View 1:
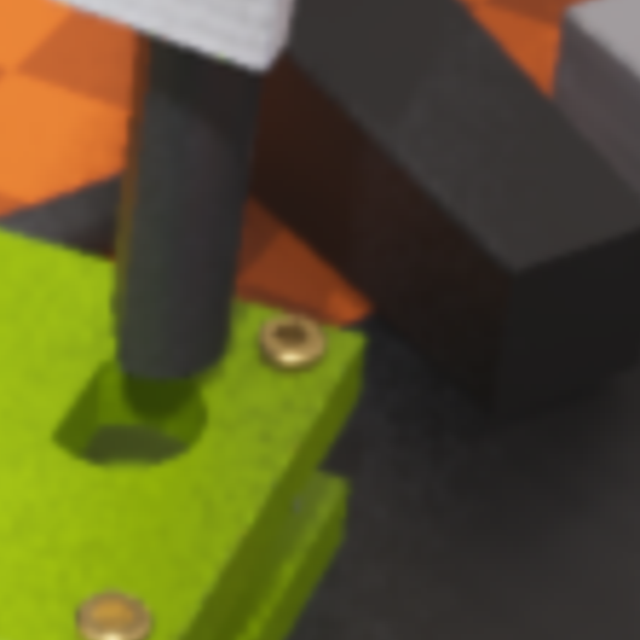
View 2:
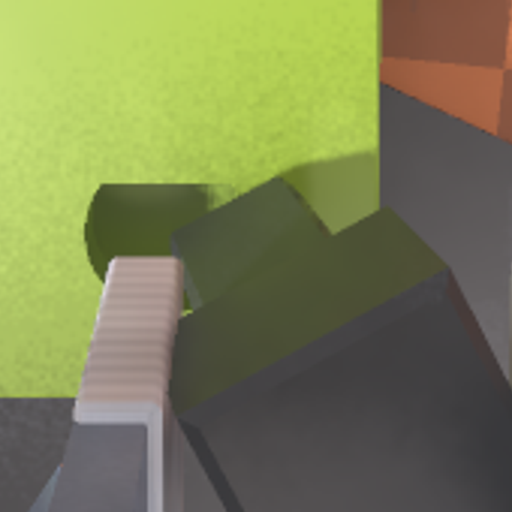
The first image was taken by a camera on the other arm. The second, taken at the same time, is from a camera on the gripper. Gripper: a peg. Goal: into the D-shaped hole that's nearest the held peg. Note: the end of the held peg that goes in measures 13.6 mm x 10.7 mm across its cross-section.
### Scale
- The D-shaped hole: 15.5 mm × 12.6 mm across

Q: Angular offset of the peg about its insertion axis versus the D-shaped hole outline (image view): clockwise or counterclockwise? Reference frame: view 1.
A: counterclockwise

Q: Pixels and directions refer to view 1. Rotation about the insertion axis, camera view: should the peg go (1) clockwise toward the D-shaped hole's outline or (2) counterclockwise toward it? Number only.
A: 1

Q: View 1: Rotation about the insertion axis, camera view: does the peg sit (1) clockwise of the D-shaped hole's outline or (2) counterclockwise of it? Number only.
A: 2

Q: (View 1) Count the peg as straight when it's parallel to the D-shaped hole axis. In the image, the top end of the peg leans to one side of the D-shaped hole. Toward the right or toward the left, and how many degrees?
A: Toward the right, 3°

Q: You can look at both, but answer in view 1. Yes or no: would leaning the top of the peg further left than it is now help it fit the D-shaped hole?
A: yes

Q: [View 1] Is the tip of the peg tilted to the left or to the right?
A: The tip is tilted to the left.

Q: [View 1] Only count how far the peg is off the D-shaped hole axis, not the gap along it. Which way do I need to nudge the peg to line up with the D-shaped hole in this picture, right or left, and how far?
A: Left, 2.6 mm

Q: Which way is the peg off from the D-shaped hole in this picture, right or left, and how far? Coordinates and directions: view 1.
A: Right, 2.6 mm

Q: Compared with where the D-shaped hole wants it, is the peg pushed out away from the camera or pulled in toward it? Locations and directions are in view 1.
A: Pushed out

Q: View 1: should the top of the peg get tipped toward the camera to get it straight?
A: yes
